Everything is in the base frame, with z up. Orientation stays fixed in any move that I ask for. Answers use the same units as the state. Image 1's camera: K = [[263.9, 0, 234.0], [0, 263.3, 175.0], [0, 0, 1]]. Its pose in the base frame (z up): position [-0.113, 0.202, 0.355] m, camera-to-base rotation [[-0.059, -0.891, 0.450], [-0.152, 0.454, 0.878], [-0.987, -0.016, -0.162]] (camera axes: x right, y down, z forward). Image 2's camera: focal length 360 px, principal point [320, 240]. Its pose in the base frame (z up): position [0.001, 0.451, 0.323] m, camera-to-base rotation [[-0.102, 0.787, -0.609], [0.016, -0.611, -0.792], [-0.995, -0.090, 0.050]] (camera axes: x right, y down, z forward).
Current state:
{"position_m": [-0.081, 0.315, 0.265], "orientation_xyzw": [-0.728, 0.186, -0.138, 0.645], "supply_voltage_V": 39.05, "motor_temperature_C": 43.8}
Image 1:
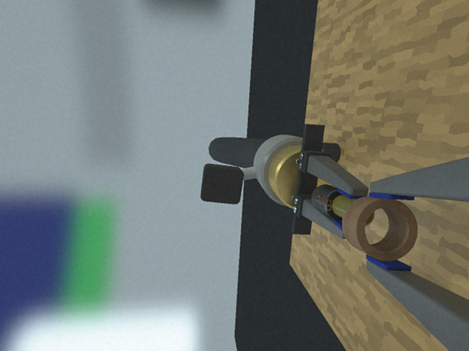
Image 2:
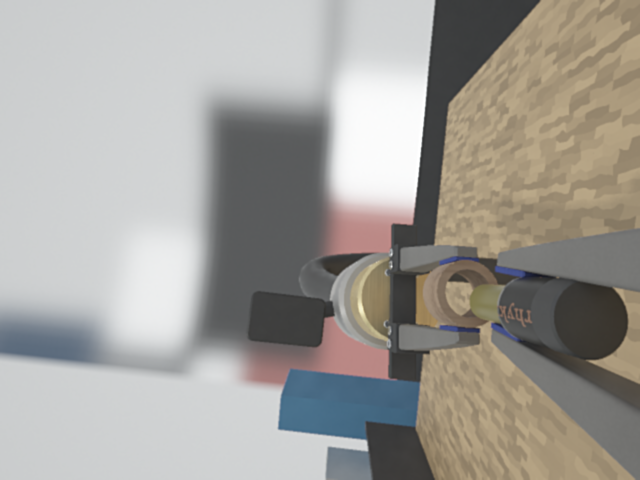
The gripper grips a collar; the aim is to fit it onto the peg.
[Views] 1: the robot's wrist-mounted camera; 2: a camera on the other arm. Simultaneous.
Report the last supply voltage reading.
39.05 V

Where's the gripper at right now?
[-0.081, 0.315, 0.265]

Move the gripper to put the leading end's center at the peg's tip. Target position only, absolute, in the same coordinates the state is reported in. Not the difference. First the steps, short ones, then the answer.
Now at [-0.081, 0.315, 0.265]
Move by [0.006, 0.005, -0.003]
x: -0.081 + 0.006 = -0.075
y: 0.315 + 0.005 = 0.320
z: 0.265 - 0.003 = 0.262
So: [-0.075, 0.320, 0.262]
